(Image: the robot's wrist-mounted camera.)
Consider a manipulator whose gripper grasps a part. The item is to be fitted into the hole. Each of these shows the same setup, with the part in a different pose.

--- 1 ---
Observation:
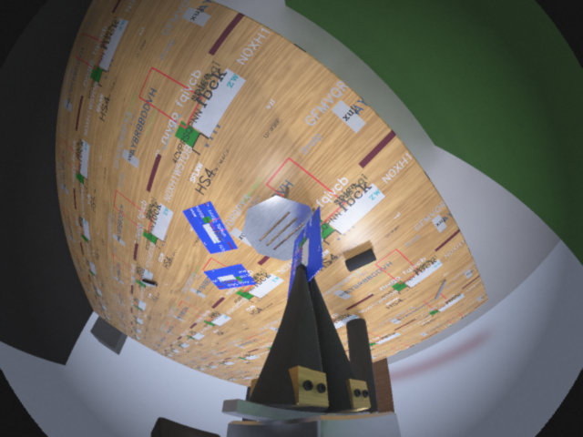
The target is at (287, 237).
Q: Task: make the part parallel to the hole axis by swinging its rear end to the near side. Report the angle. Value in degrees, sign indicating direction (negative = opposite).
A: -1

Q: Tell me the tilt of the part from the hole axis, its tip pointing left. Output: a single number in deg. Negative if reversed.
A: -2

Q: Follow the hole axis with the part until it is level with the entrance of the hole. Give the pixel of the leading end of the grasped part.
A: (306, 222)

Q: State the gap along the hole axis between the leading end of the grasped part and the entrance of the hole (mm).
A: 4.0 mm

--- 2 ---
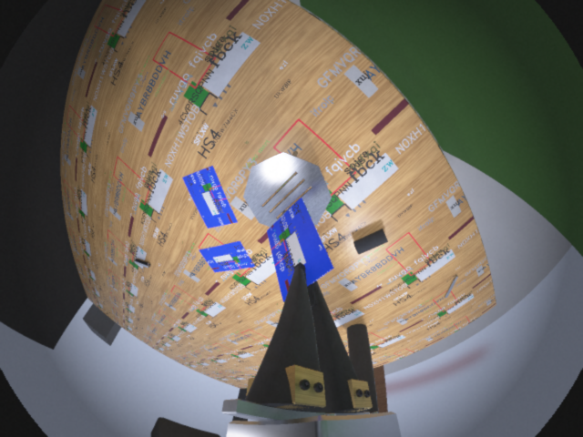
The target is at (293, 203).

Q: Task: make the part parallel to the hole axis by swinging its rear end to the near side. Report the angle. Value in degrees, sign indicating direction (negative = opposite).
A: 6

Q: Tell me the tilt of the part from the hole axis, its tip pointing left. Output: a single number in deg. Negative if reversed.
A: 22

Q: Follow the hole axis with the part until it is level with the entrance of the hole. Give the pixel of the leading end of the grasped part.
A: (284, 209)

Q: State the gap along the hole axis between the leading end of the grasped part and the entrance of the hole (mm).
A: 10.5 mm

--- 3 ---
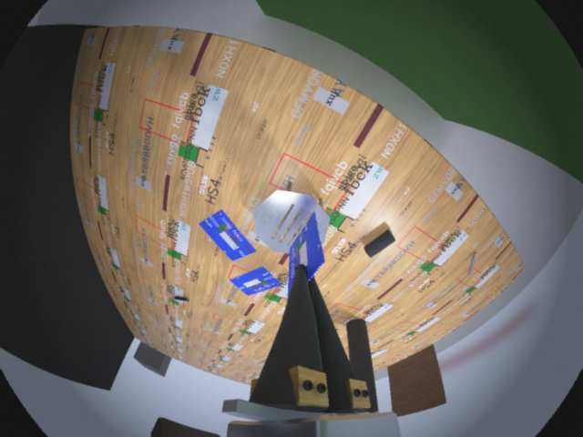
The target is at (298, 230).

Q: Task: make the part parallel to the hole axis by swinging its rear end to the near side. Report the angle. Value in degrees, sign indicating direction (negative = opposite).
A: -7

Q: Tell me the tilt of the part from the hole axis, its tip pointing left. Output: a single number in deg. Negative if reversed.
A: 4

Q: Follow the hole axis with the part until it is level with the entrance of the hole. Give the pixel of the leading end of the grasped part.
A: (302, 224)

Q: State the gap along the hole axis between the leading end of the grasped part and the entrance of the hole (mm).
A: 11.9 mm

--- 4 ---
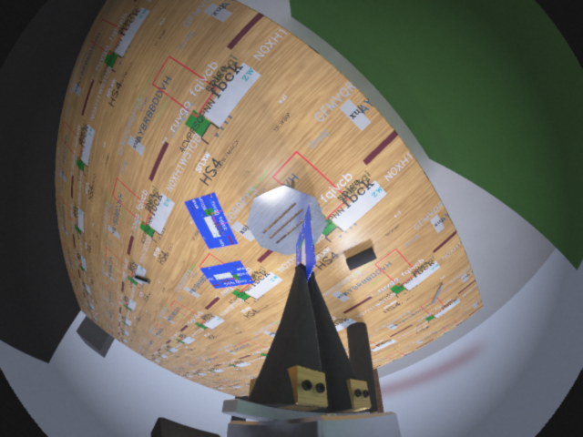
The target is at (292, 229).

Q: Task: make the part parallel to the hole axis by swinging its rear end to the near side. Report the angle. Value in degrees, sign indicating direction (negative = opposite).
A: 1

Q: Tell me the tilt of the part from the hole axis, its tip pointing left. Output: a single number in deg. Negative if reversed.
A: 1

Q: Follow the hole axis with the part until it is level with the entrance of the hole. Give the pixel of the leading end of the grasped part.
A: (302, 220)

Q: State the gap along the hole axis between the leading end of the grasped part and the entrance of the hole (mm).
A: 10.6 mm

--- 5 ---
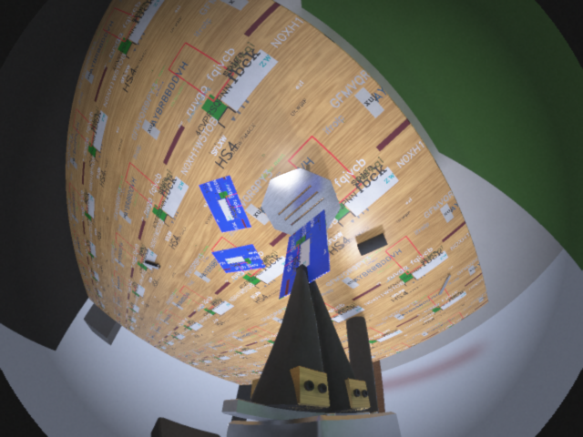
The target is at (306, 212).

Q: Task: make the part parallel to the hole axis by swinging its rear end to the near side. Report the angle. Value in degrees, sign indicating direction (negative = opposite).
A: 0

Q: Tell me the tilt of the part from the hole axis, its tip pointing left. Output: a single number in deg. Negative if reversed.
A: 0

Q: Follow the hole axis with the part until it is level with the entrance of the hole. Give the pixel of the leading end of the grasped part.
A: (306, 212)

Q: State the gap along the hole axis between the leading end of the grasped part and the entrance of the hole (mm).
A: 25.2 mm

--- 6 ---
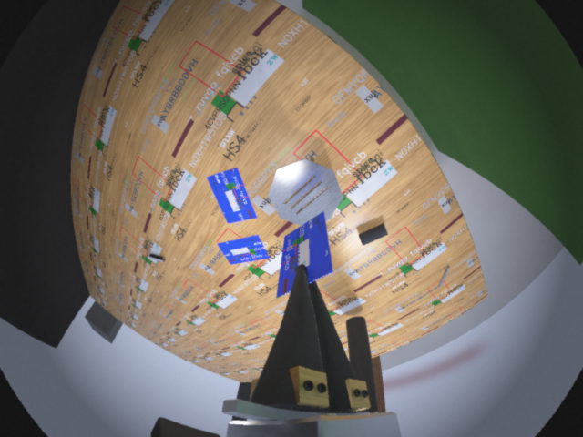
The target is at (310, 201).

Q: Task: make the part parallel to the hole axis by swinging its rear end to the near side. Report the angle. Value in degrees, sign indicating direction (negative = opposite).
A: -1

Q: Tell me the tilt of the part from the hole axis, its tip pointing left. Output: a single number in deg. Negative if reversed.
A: 2

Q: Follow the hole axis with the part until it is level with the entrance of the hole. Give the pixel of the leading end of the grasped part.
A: (304, 205)

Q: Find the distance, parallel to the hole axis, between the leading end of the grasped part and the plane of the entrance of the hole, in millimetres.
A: Can't tell exactly from this far: roughly 31 to 58 mm. A closer look would help.

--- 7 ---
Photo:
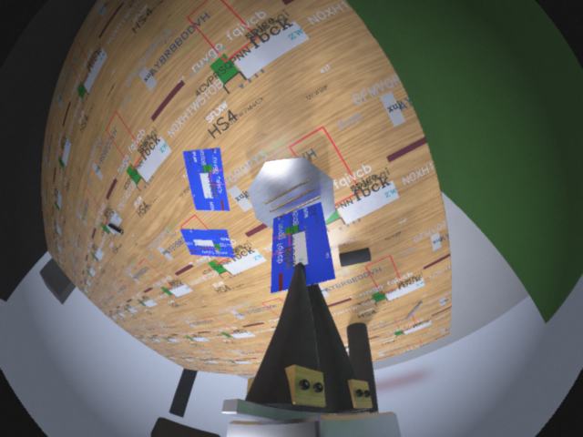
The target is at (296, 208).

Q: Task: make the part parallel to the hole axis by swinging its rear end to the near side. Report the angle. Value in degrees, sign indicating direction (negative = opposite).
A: 12

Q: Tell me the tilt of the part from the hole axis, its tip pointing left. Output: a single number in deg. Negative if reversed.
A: 8

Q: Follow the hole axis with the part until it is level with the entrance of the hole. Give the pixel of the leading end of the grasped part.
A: (296, 208)

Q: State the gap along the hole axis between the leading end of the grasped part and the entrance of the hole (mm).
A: 4.5 mm

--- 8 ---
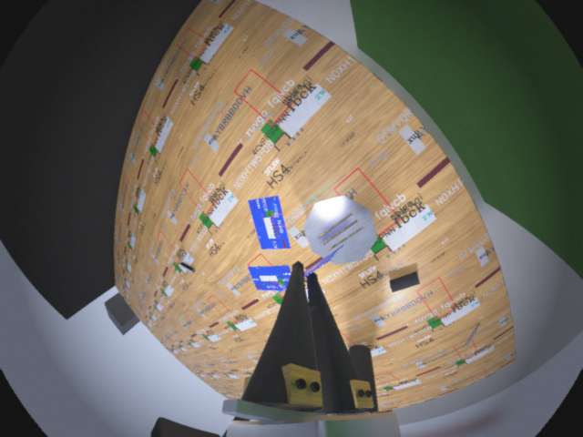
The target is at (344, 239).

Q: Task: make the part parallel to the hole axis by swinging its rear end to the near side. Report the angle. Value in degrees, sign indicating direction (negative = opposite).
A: -18

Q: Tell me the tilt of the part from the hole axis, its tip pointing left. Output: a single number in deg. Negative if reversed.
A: -6

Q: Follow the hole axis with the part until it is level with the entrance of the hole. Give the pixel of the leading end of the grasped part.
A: (330, 245)

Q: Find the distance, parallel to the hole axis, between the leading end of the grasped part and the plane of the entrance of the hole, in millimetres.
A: Can't tell exactly from this far: roughly 18 to 45 mm. A closer look would help.
